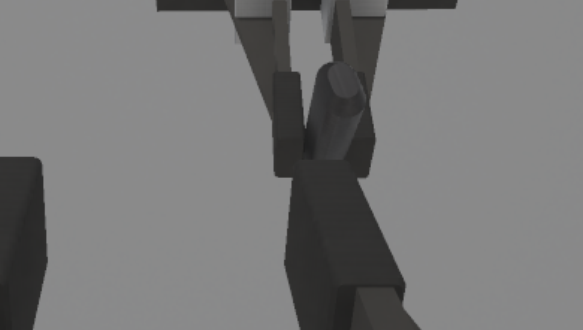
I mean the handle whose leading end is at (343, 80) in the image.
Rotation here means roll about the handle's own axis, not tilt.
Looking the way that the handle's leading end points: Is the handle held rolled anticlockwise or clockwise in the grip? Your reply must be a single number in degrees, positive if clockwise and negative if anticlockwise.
+16
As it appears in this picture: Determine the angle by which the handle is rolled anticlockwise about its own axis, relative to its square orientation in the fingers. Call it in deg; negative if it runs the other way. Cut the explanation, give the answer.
+16
